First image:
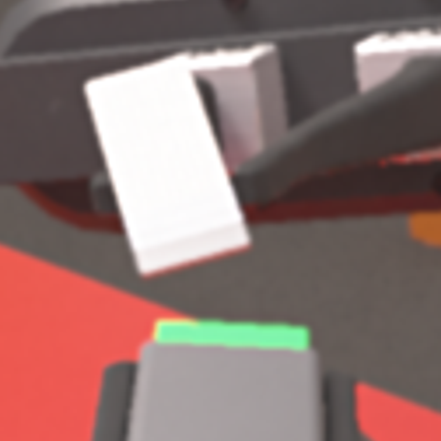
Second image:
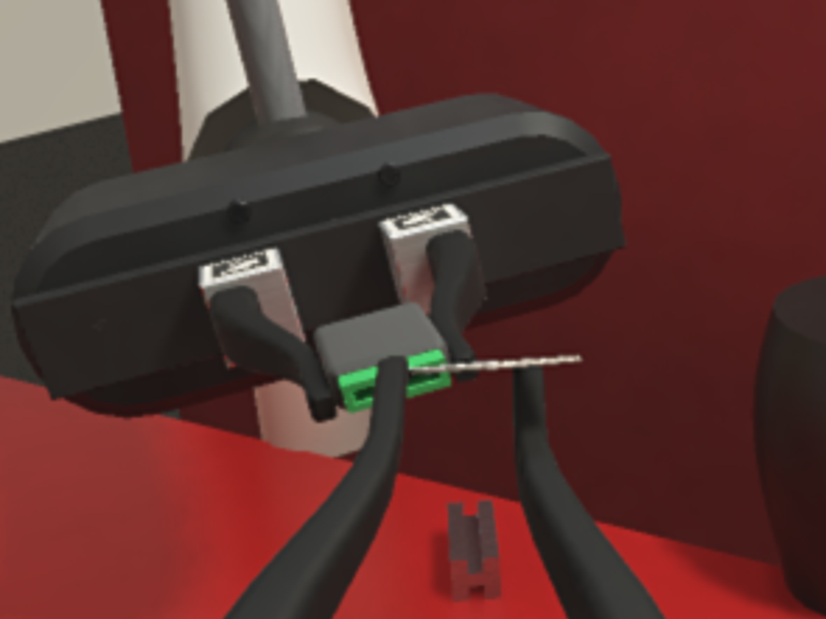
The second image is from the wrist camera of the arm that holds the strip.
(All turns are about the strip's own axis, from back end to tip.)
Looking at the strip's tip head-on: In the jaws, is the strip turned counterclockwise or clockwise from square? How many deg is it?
Clockwise, 8°
